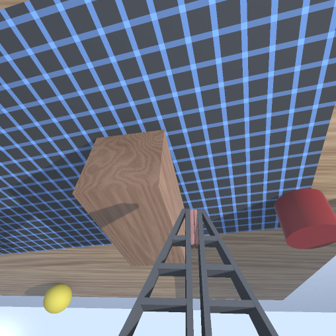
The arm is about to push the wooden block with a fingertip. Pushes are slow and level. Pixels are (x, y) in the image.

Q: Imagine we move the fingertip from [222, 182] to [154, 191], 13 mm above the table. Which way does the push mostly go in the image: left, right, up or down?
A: left

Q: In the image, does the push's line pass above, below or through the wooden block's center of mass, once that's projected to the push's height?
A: Through it

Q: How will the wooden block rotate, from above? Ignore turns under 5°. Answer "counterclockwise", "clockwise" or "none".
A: none
